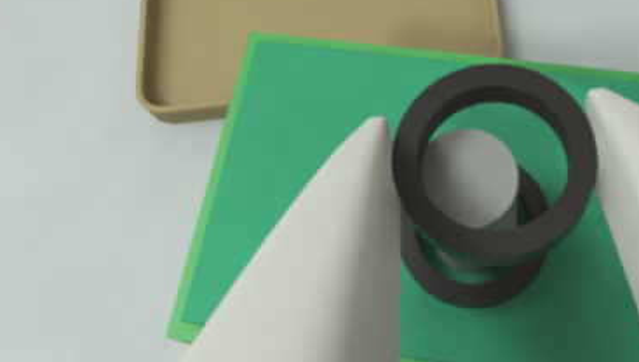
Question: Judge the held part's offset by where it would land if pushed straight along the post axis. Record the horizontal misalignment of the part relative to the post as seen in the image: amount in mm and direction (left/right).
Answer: 5.1 mm right
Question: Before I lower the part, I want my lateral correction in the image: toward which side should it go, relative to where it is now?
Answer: The left.
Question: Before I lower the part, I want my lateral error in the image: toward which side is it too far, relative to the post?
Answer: The right.
